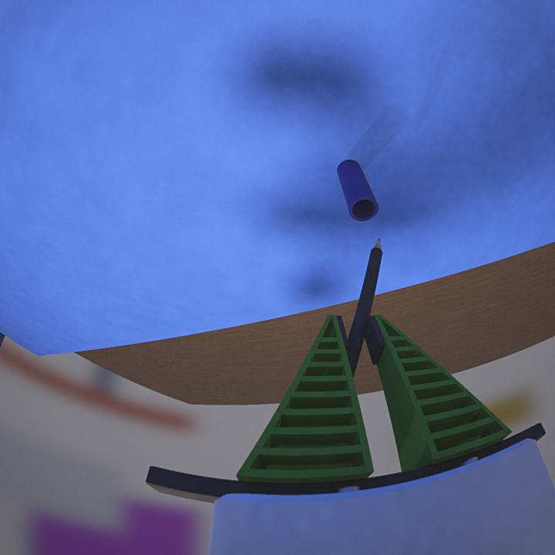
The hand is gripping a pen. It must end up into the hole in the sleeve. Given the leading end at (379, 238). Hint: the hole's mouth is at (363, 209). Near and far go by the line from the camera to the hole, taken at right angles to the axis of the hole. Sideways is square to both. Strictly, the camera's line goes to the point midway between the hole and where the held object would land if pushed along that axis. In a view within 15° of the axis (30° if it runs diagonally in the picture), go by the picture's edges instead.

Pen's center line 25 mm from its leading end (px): (373, 265)
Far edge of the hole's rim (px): (367, 217)
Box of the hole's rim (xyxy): [352, 199, 375, 218]
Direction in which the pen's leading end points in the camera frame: [0.39, -0.71, 0.58]
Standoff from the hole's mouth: 0.76 cm
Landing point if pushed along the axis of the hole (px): (376, 230)
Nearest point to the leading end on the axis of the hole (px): (366, 217)
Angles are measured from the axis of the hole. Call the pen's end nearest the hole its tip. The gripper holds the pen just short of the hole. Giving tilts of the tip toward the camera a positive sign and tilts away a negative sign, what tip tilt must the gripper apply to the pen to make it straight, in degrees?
+12°
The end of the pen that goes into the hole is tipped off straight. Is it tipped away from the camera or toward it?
away
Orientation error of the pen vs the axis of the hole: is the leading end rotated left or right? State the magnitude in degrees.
18° right
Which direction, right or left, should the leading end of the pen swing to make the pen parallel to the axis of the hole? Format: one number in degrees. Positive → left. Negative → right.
18
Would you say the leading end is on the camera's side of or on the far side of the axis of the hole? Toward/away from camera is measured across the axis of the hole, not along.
Far side
